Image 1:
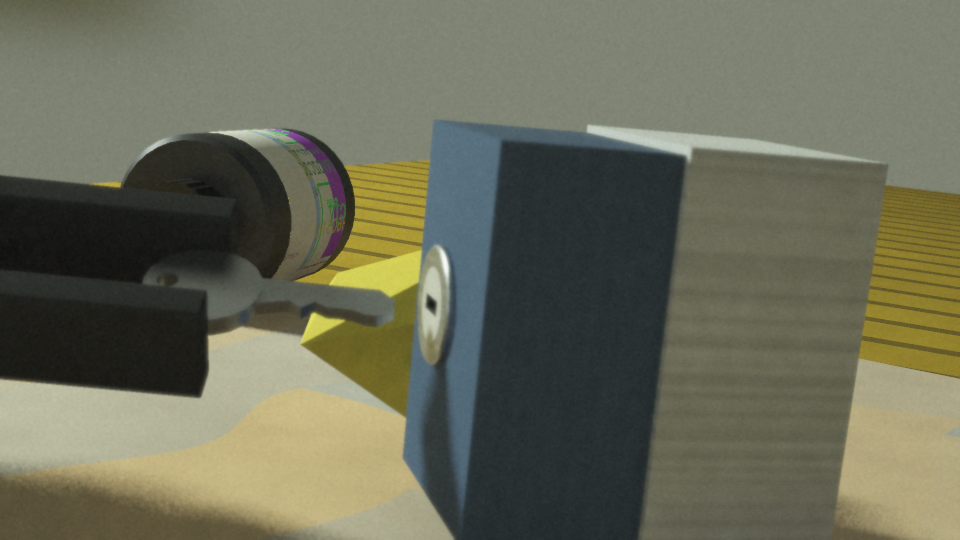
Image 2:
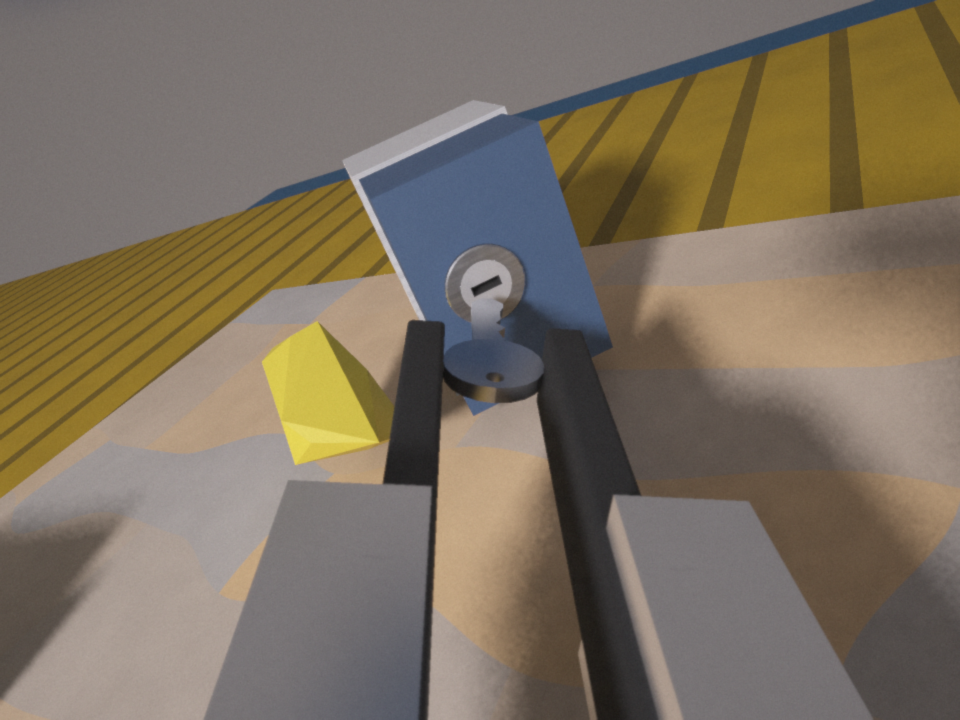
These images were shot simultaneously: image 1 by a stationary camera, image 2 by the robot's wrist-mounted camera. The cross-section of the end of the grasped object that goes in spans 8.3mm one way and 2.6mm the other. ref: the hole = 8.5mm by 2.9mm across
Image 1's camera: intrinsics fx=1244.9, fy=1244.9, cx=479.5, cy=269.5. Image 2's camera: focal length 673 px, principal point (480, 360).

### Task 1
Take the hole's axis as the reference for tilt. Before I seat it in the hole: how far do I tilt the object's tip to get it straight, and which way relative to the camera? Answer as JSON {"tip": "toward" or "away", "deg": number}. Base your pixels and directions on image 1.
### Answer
{"tip": "away", "deg": 14}

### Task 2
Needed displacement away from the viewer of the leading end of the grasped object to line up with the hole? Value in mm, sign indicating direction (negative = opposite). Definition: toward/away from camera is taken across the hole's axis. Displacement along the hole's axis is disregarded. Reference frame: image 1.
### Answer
-2.7

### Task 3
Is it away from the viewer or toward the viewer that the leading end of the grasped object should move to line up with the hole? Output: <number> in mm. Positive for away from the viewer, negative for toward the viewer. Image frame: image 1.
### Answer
-2.7

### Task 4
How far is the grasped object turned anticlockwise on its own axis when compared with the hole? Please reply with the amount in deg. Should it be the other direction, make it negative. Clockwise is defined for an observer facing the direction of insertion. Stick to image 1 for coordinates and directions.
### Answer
-26

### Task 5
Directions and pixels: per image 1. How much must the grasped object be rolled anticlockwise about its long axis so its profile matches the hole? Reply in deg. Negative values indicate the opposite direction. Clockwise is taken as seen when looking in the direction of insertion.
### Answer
26

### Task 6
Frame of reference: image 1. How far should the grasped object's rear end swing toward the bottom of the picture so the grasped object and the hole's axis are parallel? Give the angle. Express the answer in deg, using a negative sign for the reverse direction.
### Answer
3

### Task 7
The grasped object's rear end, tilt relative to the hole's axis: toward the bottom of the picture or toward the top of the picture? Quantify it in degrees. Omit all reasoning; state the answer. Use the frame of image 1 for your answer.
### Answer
up, 3°

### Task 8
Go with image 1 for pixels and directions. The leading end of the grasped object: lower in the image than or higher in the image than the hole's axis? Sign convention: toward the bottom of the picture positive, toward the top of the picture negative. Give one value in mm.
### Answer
1.3
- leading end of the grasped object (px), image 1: (394, 310)
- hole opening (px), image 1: (431, 304)
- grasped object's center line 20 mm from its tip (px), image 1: (286, 299)
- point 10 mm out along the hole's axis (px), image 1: (378, 302)
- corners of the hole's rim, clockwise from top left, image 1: (426, 292), (437, 301), (436, 317), (425, 307)
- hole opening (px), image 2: (486, 285)
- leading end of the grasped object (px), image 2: (487, 303)
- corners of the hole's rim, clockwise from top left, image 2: (470, 288), (498, 274), (502, 283), (474, 297)
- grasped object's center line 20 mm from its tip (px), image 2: (490, 337)
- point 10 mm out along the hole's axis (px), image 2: (496, 297)
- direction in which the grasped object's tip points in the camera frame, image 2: [-0.03, -0.48, 0.88]
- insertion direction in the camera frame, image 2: [-0.25, -0.39, 0.89]
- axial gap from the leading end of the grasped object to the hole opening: 6.4 mm
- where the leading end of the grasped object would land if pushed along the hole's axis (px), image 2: (480, 295)
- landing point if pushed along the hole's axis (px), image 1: (427, 311)

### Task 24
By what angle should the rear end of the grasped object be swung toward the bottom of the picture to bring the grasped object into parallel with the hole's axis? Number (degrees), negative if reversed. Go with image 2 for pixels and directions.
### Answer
-5

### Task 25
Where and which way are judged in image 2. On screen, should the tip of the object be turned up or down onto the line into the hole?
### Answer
down
